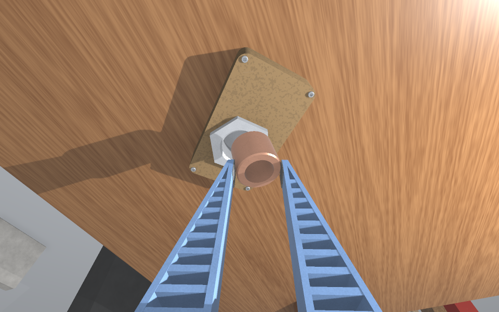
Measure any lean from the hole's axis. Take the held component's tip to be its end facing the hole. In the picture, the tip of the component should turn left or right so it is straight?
right
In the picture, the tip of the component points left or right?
left
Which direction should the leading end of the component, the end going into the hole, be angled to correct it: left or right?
right
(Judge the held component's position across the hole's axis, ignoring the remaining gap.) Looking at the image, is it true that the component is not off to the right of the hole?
No
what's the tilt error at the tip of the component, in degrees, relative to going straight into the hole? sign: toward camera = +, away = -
+4°
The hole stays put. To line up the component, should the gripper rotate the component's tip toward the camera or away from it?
Rotate the tip 4° away from the camera.
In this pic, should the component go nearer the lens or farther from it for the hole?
Farther
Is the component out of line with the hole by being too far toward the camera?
Yes
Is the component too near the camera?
Yes
